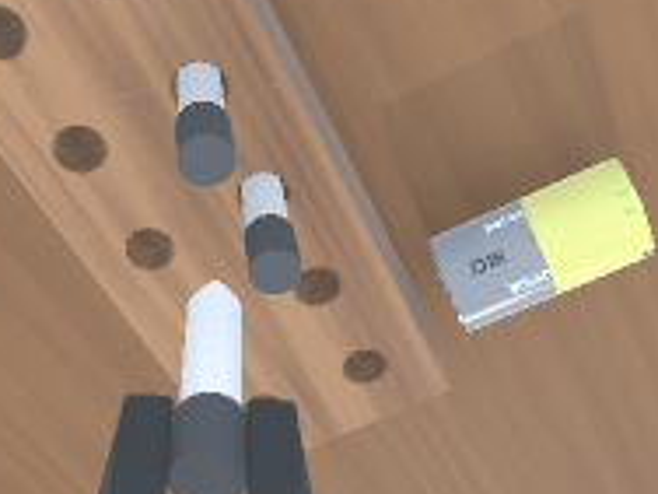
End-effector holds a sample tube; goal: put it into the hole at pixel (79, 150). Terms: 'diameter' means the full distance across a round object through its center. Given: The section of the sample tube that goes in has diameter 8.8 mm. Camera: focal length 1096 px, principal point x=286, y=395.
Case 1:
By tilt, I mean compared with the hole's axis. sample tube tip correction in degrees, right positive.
-5
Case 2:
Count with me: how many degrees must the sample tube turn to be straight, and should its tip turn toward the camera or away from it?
5 degrees, toward the camera.
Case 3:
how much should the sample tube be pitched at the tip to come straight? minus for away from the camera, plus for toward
+5°
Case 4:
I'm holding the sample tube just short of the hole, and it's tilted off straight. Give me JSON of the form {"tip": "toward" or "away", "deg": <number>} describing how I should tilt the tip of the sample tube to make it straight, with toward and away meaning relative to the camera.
{"tip": "toward", "deg": 5}
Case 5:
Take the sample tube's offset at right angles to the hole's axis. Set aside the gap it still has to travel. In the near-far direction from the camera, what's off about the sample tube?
It's too near the camera.
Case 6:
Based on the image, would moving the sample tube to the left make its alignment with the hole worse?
No
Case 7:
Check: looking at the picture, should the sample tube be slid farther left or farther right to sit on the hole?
Farther left
